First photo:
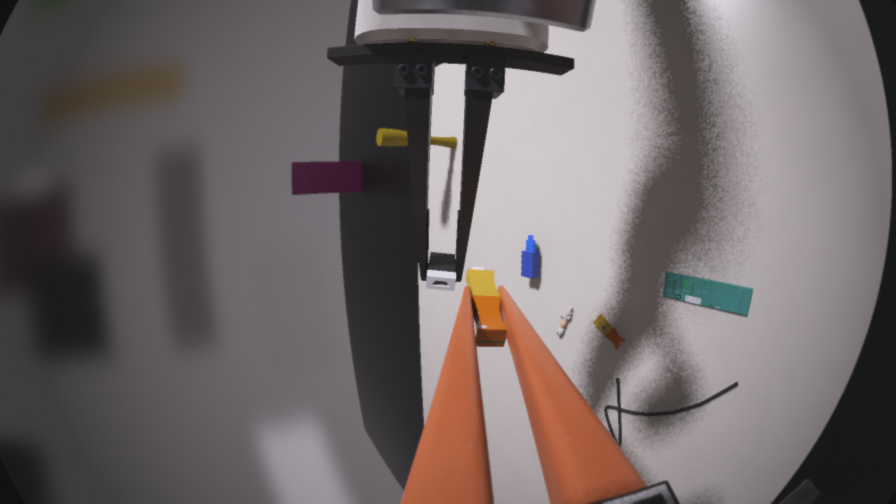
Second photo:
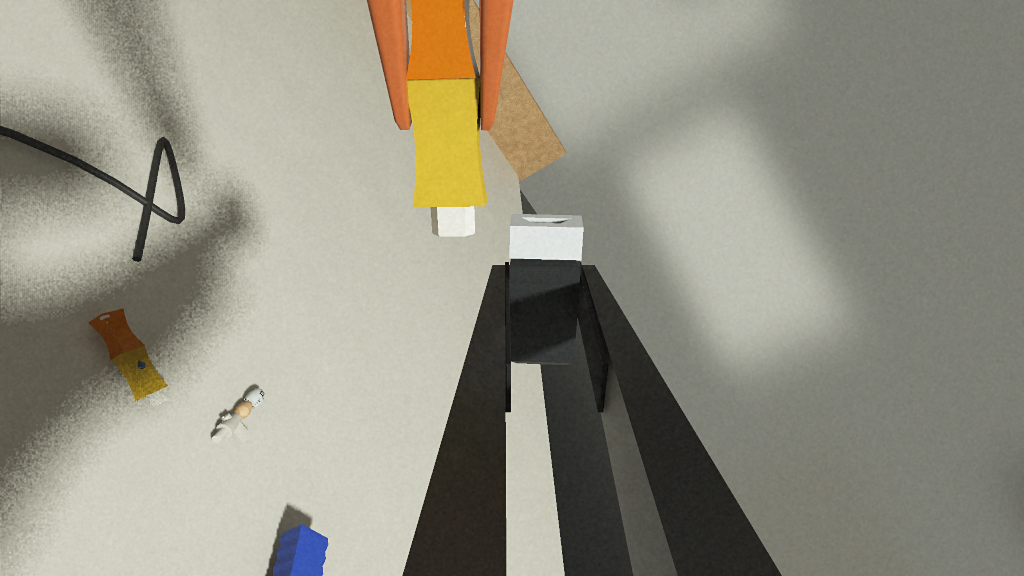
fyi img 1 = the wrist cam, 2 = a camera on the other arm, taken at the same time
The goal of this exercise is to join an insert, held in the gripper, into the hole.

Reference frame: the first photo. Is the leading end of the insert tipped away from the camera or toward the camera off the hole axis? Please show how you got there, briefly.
If it were straight, the insert would be seen about 26° from end-on
It's seen about 34° from end-on
Its tail end leans 34 - 26 = 8° away from the camera, so its leading end points toward the camera
=> toward
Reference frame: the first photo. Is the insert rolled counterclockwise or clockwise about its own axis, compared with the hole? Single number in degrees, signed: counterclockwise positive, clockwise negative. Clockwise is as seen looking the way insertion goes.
1
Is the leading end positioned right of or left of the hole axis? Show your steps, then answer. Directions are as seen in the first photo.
Leading end at (478, 268), hole at (440, 283)
Gap along the axis ≈ 0.4 mm
Pushed straight in, it lands at (478, 268)
Its miss has a component of 38.8 px right
Scale that way ≈ 2.09 px/mm
Offset = 38.8 / 2.09 = 18.6 mm
=> right
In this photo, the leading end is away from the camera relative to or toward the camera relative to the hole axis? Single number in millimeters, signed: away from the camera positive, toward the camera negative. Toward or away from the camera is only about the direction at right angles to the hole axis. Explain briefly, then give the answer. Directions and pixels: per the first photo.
The first photo: leading end at (478, 268), hole at (440, 283)
The second photo: leading end at (453, 235), hole at (546, 220)
Let g be the gap along the axis, d the offset away from the first photo's camera, and s the offset to the right in the first photo
s ≈ 18.6 mm
In the first photo it looks -8.0 mm out along the axis: 0.47 g + 0.88 d - 0.12 s = -8.0
In the second photo it looks -3.2 mm out along the axis: 0.94 g + 0.34 d - 0.07 s = -3.2
Solving: g = 0.4 mm, d = -6.8 mm
=> -6.8
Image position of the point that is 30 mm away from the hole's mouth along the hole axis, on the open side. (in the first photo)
(439, 318)
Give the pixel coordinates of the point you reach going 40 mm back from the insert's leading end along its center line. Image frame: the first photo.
(489, 327)
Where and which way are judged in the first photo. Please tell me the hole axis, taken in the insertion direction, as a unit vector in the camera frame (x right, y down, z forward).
[-0.02, -0.36, 0.93]
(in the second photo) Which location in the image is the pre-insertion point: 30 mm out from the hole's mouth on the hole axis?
(552, 56)
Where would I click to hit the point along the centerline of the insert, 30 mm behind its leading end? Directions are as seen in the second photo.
(443, 58)
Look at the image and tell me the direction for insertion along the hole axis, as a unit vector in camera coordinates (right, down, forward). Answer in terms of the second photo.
[0.00, 0.89, 0.45]
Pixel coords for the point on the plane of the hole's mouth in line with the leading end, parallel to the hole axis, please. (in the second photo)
(453, 237)
